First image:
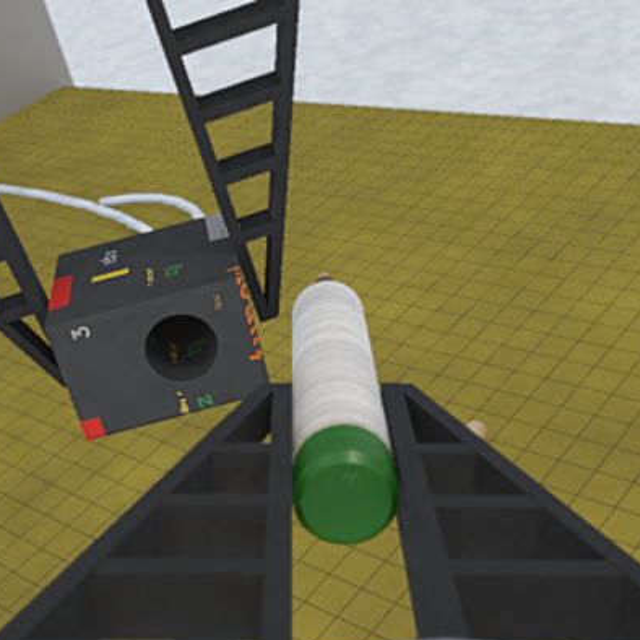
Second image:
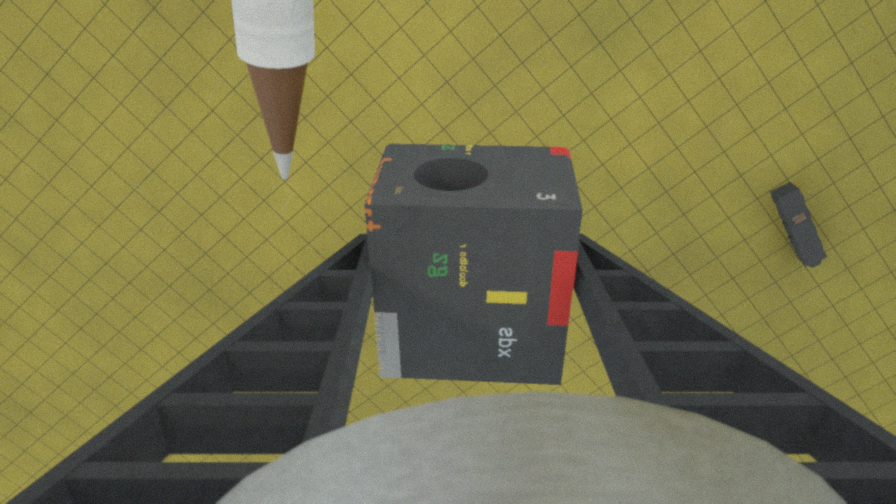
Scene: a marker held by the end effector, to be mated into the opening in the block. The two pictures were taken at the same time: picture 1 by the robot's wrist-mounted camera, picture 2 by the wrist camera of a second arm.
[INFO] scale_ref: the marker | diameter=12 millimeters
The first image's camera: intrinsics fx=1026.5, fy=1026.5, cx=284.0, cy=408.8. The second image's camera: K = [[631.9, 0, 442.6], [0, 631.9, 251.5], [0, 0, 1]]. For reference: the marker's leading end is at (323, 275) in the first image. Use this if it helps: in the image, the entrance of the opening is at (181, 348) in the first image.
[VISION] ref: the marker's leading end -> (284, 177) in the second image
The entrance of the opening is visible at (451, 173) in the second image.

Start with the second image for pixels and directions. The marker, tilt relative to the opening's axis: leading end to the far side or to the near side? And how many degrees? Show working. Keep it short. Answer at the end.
Leading end at (284, 177)
20 mm back along its center line: (277, 74)
If it were straight, that would be at (266, 69)
The difference has a component of 4.5 px to the near side
At about 1.91 px/mm, that's 4.5 / 1.91 = 2.4 mm
Its rear end leans asin(2.4 / 20) = 7° that way, so its leading end points to the far side
So: 7° to the far side
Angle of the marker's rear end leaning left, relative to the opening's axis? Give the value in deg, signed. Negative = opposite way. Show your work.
Leading end at (284, 177)
20 mm back along its center line: (277, 74)
If it were straight, that would be at (266, 69)
The difference has a component of 12.1 px right
At about 6.15 px/mm, that's 12.1 / 6.15 = 2.0 mm
Its rear end leans asin(2.0 / 20) = 6° that way, so its leading end points left
So: -6
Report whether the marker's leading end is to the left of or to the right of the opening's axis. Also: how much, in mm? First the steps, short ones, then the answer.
Leading end at (284, 177), opening at (451, 173)
Gap along the axis ≈ 2.4 mm
Pushed straight in, it lands at (286, 189)
Its miss has a component of 165.0 px left
Scale that way ≈ 5.29 px/mm
Offset = 165.0 / 5.29 = 31.2 mm
So: 31.2 mm left
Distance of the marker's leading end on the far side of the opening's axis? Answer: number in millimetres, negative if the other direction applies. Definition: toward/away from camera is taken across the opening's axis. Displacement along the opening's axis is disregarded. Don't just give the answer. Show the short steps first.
The second image: leading end at (284, 177), opening at (451, 173)
The first image: leading end at (323, 275), opening at (181, 348)
Let g be the gap along the axis, d the offset away from the second image's camera, and s the offset to the right in the second image
s ≈ -31.2 mm
In the second image it looks -0.5 mm out along the axis: 0.9 g + 0.43 d + 0.06 s = -0.5
In the first image it looks -11.0 mm out along the axis: 0.41 g + 0.85 d + 0.34 s = -11.0
Solving: g = 2.3 mm, d = -1.6 mm
So: -1.6
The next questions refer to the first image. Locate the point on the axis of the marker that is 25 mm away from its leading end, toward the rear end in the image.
(328, 317)
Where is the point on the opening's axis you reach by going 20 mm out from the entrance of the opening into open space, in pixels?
(186, 393)
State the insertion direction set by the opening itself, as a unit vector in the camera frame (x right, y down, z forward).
[-0.13, -0.46, 0.88]
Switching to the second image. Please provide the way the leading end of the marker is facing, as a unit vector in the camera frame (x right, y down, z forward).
[-0.10, 0.77, 0.63]
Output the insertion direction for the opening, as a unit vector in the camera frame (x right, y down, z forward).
[0.01, 0.84, 0.55]
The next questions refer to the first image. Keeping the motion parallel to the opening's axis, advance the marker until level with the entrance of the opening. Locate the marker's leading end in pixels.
(321, 271)
